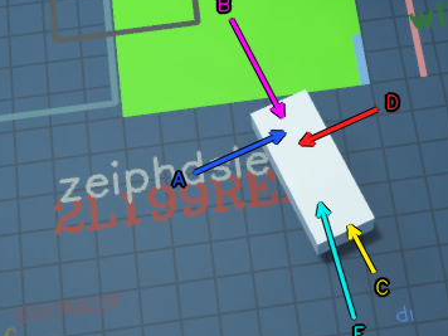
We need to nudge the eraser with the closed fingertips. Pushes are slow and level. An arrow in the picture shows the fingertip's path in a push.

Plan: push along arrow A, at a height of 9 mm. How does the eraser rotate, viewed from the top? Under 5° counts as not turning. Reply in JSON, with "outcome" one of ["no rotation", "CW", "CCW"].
{"outcome": "CW"}
